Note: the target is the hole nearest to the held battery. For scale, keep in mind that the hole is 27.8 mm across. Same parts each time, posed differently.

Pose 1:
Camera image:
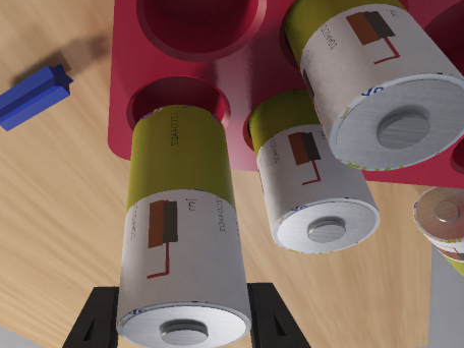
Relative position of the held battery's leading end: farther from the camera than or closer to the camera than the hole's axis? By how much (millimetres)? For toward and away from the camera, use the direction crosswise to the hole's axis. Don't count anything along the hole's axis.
0 mm
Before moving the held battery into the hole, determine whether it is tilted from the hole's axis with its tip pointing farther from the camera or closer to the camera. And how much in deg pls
0.0 degrees
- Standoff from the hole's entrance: 9 mm

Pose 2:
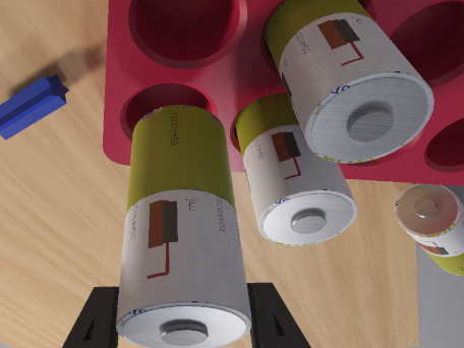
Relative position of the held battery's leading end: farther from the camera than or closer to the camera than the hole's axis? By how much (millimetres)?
6 mm closer
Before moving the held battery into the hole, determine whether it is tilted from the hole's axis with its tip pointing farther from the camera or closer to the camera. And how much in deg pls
1.8 degrees closer
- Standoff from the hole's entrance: 14 mm

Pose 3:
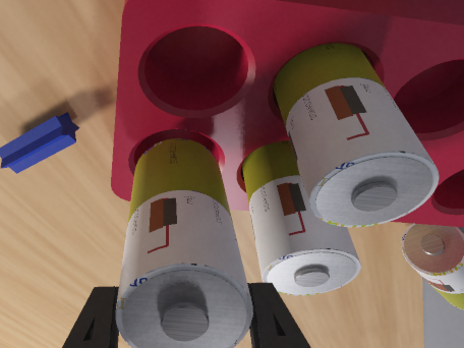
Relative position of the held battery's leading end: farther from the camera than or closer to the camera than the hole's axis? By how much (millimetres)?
3 mm closer
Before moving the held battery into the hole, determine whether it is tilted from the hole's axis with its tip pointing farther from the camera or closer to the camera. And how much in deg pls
19.4 degrees farther
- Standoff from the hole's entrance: 8 mm

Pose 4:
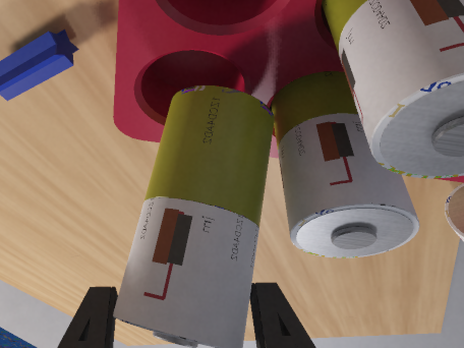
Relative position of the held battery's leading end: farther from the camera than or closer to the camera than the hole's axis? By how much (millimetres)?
1 mm closer
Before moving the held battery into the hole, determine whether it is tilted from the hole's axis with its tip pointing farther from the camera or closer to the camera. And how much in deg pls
14.5 degrees closer
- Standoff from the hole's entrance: 7 mm

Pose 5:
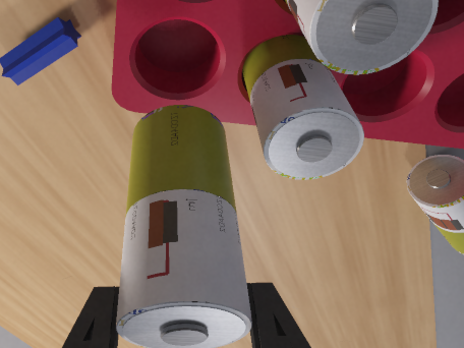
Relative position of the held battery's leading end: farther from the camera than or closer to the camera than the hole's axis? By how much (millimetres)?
9 mm farther
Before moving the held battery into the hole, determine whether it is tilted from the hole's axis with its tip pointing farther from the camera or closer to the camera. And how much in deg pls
5.4 degrees closer
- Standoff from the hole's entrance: 27 mm

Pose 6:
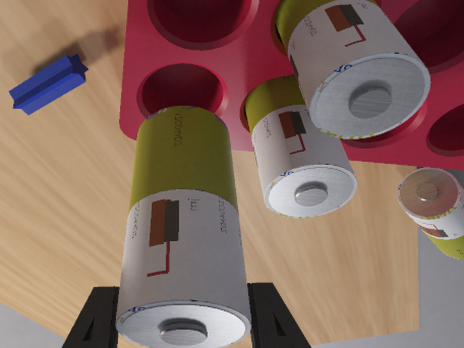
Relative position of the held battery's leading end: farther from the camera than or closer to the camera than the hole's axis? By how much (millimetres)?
6 mm closer
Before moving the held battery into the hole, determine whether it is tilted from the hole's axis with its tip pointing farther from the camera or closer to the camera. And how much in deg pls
0.6 degrees farther
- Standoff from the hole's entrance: 24 mm
